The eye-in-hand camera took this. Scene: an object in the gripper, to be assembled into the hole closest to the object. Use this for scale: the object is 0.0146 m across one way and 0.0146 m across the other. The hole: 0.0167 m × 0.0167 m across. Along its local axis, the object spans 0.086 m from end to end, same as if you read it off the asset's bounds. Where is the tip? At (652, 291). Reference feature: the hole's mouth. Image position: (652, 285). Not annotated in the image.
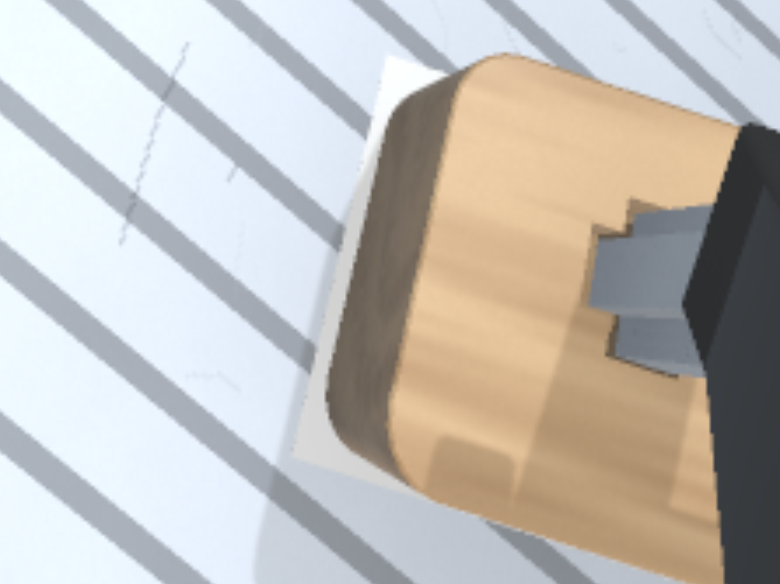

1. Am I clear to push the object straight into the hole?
Yes. It's lined up and straight, so push it straight in.
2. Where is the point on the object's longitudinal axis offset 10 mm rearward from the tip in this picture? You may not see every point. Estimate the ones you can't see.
(682, 292)
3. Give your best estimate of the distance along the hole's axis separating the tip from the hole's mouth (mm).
1 mm
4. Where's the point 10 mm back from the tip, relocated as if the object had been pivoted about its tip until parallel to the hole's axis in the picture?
(682, 293)
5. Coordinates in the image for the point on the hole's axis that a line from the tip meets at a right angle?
(656, 286)
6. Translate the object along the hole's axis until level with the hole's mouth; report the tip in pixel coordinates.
(649, 291)
